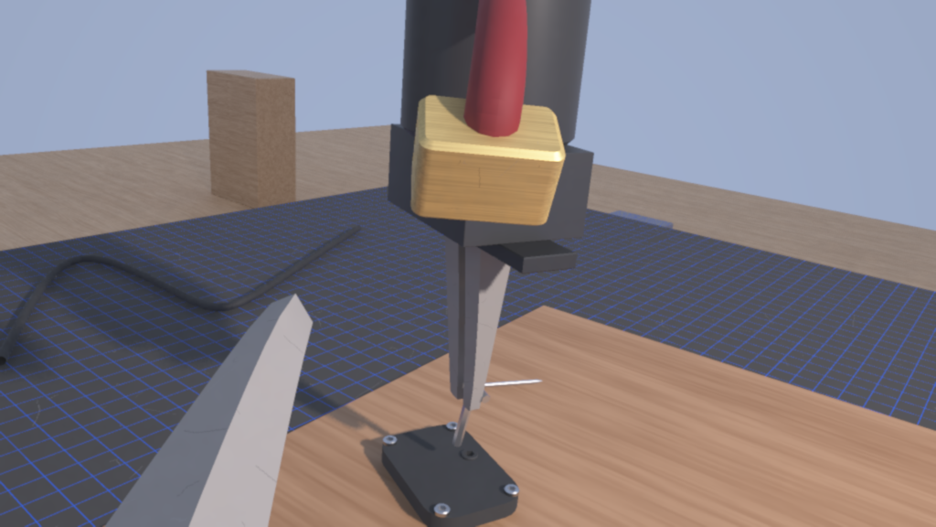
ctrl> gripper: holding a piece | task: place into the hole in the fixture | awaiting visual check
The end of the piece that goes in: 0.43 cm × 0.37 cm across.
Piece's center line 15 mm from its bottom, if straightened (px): [458, 415]
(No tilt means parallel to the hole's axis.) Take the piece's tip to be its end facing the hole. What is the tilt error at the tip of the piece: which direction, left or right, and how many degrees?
Left, 9.9°
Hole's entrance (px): [469, 453]
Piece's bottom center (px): [456, 444]
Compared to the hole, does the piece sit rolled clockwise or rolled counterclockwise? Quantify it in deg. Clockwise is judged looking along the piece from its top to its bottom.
Unclear from this view: somewhere between 34.0° clockwise and 11.0° counterclockwise. I'd look again from closer, or from another side.
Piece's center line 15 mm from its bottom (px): [464, 417]
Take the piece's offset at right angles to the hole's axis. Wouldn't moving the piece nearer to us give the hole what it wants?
No
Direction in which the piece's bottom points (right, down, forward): [-0.24, 0.90, 0.35]
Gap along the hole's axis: 8 mm
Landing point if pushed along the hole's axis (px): [455, 459]
